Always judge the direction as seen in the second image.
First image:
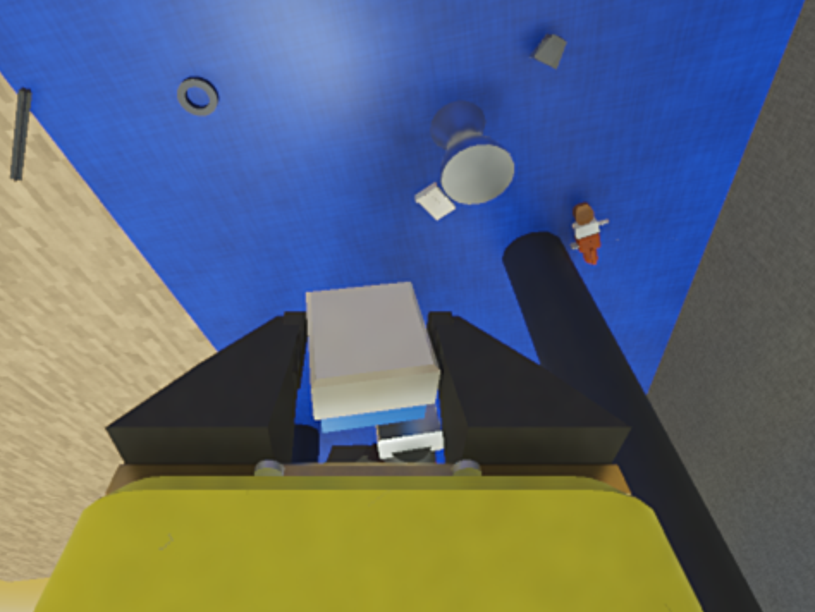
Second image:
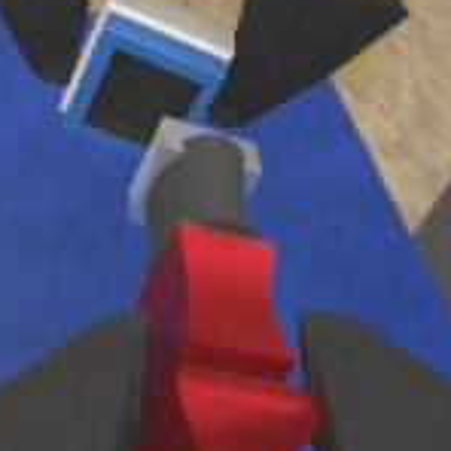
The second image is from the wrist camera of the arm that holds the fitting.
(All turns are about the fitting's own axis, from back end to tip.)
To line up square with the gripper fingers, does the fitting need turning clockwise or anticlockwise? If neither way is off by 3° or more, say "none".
anticlockwise

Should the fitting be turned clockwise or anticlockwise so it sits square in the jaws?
anticlockwise
